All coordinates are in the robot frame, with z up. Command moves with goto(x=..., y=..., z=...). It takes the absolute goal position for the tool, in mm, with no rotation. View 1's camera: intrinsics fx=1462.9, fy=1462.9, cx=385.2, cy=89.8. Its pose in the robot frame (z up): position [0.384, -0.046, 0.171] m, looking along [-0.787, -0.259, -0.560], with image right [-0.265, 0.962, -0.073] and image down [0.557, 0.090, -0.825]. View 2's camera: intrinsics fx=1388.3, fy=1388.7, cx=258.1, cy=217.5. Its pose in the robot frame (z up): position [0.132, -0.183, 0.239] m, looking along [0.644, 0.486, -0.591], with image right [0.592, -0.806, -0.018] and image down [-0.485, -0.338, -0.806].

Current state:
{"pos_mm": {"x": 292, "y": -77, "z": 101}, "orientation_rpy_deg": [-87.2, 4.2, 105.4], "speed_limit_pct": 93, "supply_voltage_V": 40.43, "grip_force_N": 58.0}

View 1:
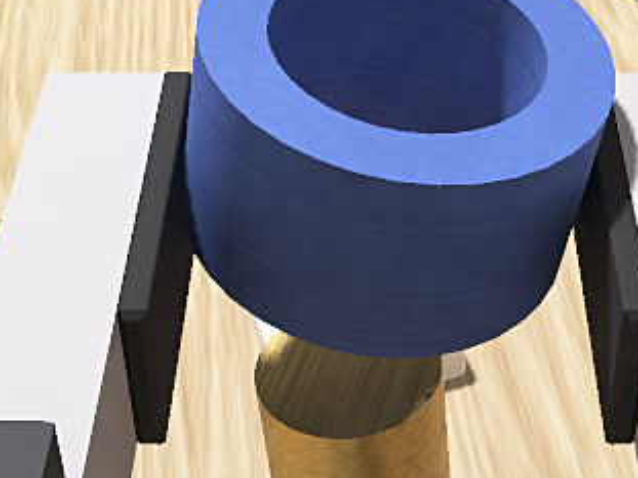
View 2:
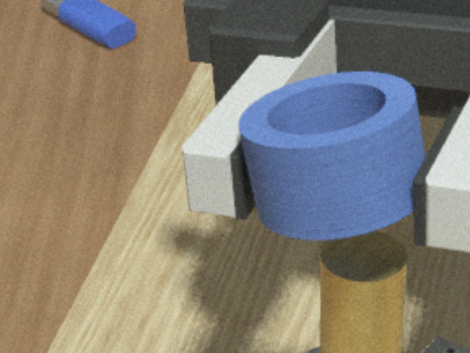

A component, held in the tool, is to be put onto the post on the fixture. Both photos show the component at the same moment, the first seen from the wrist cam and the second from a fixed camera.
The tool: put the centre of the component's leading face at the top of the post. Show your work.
Now at {"x": 292, "y": -77, "z": 101}
Move by {"x": 4, "y": -2, "z": -14}
x: 292 + 4 = 296
y: -77 - 2 = -79
z: 101 - 14 = 87
Answer: goto(x=296, y=-79, z=87)
